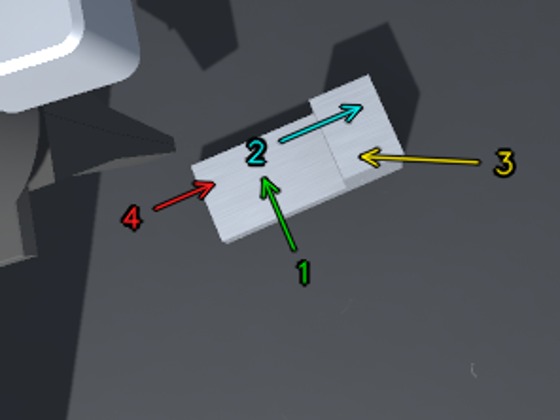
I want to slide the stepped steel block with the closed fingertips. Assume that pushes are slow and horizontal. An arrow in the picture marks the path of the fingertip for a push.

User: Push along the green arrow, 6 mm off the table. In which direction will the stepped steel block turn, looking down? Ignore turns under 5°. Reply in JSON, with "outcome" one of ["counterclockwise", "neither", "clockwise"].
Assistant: {"outcome": "clockwise"}
